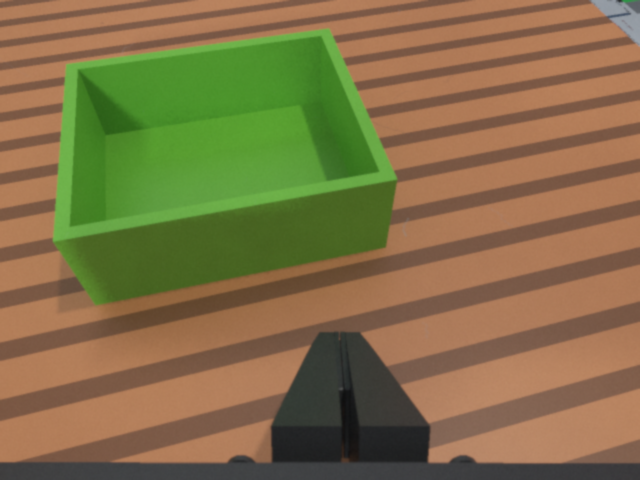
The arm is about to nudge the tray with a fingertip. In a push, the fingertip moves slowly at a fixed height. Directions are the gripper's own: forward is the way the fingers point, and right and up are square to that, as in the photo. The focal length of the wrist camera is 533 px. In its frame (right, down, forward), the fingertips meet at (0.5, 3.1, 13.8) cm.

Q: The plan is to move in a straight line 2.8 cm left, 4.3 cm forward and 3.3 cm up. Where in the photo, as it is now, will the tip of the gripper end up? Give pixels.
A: (248, 203)

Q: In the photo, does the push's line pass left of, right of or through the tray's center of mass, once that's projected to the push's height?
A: Through it

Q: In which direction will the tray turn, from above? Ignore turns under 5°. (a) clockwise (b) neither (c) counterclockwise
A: b
